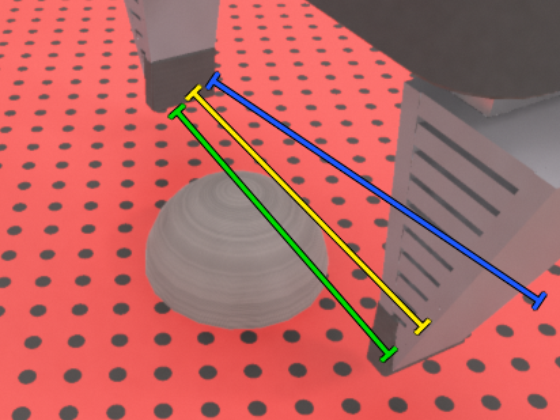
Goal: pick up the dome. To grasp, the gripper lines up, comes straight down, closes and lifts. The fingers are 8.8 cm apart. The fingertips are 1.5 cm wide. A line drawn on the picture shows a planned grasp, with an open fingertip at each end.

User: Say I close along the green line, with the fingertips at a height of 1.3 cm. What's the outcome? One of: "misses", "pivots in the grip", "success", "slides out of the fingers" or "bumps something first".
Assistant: slides out of the fingers
